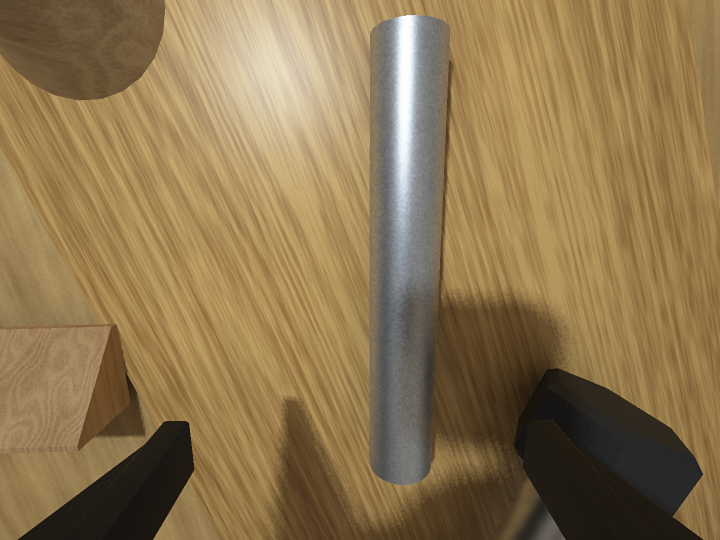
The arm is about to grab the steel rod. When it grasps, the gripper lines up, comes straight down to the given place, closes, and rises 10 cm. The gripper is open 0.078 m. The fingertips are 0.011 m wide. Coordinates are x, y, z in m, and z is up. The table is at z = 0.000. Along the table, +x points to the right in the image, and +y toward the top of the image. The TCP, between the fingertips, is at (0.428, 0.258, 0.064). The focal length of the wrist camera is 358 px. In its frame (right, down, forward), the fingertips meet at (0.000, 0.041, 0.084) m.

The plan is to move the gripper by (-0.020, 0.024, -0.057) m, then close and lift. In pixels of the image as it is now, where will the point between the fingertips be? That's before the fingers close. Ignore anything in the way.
(304, 284)

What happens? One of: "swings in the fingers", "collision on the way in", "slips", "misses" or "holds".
collision on the way in

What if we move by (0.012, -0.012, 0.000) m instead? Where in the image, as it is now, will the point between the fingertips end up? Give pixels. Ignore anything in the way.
(408, 488)
